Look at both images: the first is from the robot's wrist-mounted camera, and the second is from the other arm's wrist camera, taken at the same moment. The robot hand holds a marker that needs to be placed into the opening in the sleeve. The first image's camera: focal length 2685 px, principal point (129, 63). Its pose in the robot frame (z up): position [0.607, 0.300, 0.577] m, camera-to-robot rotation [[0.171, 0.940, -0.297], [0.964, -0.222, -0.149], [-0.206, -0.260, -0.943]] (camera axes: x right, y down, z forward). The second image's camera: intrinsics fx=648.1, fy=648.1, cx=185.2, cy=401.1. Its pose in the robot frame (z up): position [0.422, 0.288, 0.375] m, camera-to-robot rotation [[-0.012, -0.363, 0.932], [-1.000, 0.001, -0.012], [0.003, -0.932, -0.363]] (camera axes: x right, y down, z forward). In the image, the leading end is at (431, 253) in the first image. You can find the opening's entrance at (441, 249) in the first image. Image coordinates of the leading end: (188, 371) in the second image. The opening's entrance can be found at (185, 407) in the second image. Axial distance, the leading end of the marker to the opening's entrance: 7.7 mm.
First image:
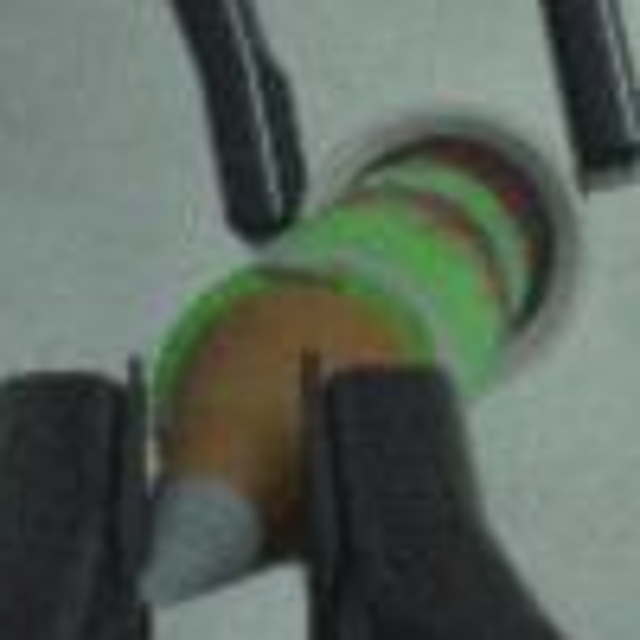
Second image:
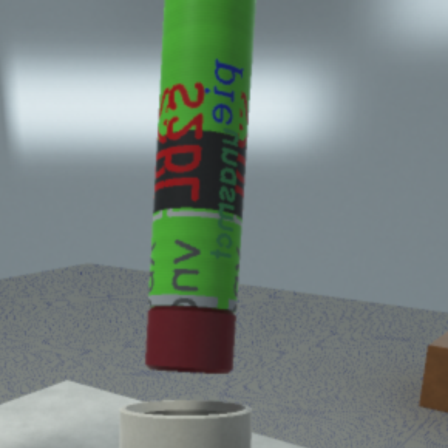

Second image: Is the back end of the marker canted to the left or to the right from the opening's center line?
right
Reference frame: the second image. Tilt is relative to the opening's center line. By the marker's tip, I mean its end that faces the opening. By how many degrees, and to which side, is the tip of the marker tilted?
3° to the left
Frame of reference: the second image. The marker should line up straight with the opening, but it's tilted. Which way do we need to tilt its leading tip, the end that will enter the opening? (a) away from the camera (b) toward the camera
a
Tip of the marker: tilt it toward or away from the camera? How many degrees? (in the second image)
Away, 3°
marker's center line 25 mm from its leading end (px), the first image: (404, 287)
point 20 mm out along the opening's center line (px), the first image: (432, 260)
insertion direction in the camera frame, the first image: [0.16, 0.02, 0.99]
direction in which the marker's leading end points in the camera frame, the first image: [0.20, -0.04, 0.98]
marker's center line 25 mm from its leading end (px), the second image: (195, 254)
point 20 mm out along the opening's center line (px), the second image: (185, 314)
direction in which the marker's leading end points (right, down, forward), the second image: [-0.06, 1.00, 0.07]
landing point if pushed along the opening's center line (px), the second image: (188, 407)
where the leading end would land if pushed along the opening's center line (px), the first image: (435, 249)
